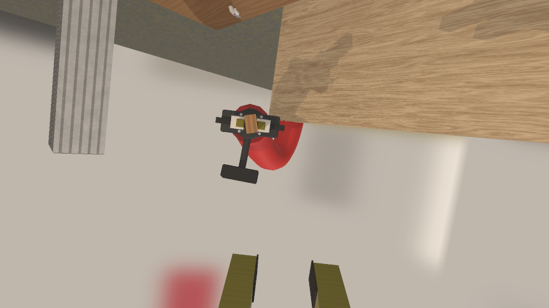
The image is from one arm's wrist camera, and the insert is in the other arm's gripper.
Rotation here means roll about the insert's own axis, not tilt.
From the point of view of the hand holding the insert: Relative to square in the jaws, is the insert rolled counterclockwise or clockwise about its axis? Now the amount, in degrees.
14° clockwise
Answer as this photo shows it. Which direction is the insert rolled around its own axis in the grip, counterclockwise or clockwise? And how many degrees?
14° counterclockwise
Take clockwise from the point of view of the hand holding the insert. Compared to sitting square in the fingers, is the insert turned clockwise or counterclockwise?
Clockwise
